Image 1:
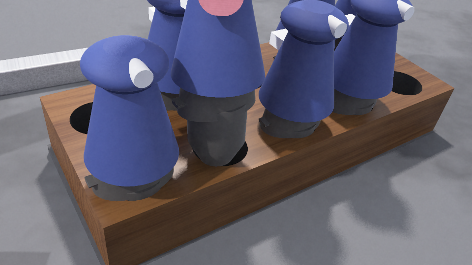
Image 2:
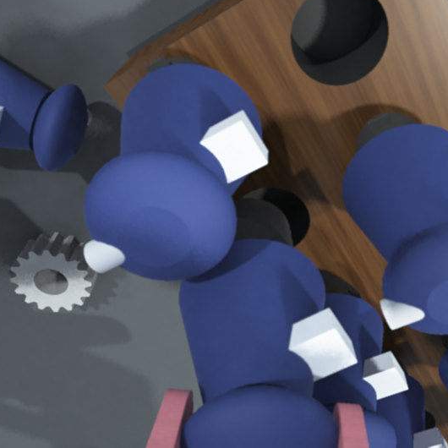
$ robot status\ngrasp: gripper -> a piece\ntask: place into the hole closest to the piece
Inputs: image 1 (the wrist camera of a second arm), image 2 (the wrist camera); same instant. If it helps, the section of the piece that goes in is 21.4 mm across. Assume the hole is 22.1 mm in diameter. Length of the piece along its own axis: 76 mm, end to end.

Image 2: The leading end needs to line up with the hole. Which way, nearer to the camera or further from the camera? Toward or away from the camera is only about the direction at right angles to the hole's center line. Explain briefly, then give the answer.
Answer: Image 2: leading end at x=248, y=217, hole at x=270, y=221
Image 1: leading end at x=216, y=155, hole at x=220, y=146
Let g be the gap along the axis, d the offset away from image 2's camera, and s the offset to the right in image 2
s ≈ -6.3 mm
In image 2 it looks -1.1 mm out along the axis: 0.55 g + 0.84 d + 0.03 s = -1.1
In image 1 it looks -3.7 mm out along the axis: 0.74 g + 0.03 d + 0.67 s = -3.7
Solving: g = 0.8 mm, d = -1.6 mm
=> further
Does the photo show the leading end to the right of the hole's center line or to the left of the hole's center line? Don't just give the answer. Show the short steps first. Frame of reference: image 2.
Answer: Leading end at x=248, y=217, hole at x=270, y=221
Gap along the axis ≈ 0.7 mm
Pushed straight in, it lands at x=248, y=216
Its miss has a component of 22.4 px to the left
Scale that way ≈ 3.57 px/mm
Offset = 22.4 / 3.57 = 6.3 mm
=> left
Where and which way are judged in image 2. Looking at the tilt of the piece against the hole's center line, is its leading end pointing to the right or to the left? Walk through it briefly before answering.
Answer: Leading end at x=248, y=217
50 mm back along its center line: x=255, y=348
If it were straight, that would be at x=235, y=357
The difference has a component of 18.7 px to the right
At about 5.23 px/mm, that's 18.7 / 5.23 = 3.6 mm
Its tail end leans asin(3.6 / 50) = 4° that way, so its leading end points to the left
=> left
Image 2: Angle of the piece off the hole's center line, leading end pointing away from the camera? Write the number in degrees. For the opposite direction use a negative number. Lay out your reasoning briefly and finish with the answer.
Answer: If it were straight, the piece would be seen about 33° from end-on
It's seen about 30° from end-on
Its tail end leans 33 - 30 = 3° nearer to the camera, so its leading end points further from the camera
=> 3
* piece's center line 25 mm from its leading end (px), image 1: x=217, y=100
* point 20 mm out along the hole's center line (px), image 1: x=224, y=106
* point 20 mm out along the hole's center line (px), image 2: x=270, y=266
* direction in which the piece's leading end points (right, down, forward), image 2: [-0.07, -0.51, 0.86]
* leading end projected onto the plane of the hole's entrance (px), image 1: x=215, y=157
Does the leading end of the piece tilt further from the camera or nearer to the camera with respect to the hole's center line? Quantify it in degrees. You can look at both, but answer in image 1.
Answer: 4 deg nearer
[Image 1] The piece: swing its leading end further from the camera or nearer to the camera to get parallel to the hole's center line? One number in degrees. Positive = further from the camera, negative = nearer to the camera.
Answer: 4
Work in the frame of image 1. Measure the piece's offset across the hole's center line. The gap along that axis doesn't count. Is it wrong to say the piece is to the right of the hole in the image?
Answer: Yes
